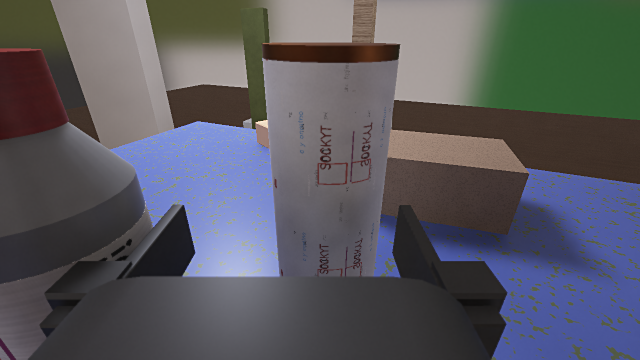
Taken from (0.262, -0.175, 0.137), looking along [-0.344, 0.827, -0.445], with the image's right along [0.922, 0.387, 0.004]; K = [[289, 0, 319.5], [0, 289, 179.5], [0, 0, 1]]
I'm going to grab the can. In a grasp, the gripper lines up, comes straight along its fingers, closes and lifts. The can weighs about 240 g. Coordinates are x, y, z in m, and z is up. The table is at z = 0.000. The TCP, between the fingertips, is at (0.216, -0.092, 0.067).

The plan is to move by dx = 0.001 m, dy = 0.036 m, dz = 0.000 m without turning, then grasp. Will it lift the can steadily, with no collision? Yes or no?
Yes

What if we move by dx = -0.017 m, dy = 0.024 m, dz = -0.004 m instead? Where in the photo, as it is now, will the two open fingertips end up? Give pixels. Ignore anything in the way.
(201, 202) and (367, 202)

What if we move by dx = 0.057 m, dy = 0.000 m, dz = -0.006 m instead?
(322, 284) and (561, 284)

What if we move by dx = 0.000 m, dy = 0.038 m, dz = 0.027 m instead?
(239, 138) and (415, 138)

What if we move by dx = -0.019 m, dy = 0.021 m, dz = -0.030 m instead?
(204, 246) and (359, 246)

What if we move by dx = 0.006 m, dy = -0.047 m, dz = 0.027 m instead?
(21, 256) and (400, 256)

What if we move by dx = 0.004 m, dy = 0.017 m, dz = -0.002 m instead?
(226, 215) and (411, 215)

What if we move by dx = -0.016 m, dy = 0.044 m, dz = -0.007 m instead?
(230, 190) and (378, 191)

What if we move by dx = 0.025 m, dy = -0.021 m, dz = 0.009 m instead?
(196, 263) and (472, 263)
